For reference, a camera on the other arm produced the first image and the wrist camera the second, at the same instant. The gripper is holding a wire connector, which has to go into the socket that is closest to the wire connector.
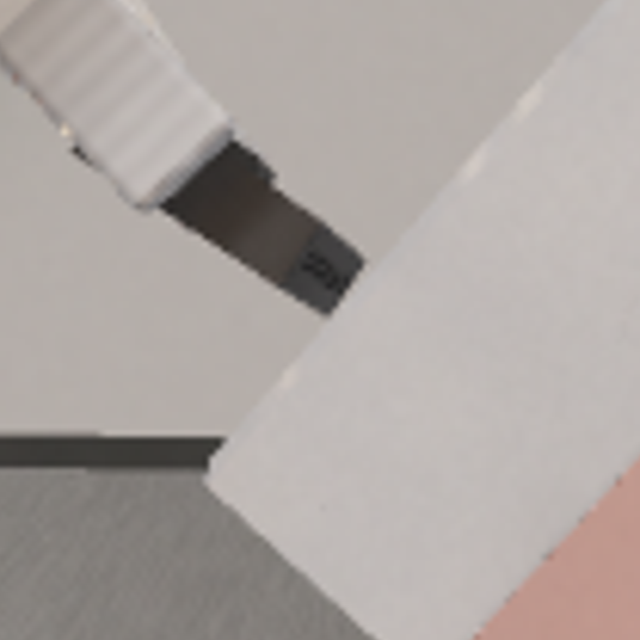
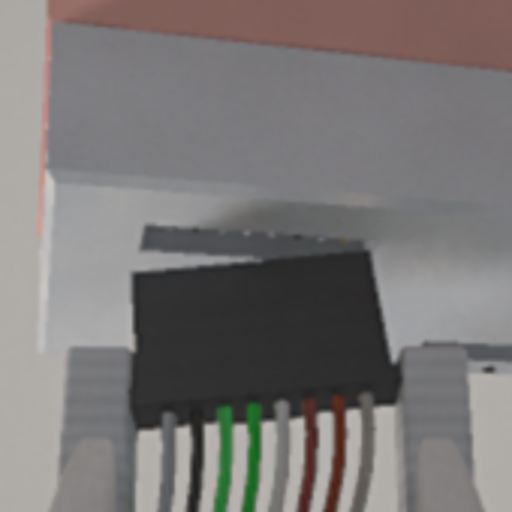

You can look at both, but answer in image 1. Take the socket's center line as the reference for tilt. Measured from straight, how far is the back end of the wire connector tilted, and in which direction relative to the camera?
4°, away from the camera
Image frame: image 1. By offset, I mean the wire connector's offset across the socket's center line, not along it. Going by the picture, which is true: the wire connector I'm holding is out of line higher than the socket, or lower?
lower
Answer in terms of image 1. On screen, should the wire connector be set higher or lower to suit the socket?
higher
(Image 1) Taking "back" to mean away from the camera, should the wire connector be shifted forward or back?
back
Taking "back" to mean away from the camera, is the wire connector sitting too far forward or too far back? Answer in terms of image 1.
too far forward
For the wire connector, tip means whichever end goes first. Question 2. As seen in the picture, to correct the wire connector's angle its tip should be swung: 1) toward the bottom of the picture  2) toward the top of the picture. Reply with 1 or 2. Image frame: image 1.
1
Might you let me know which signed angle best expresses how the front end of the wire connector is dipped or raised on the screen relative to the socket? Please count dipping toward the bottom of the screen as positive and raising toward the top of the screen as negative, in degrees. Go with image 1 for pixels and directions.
-8°
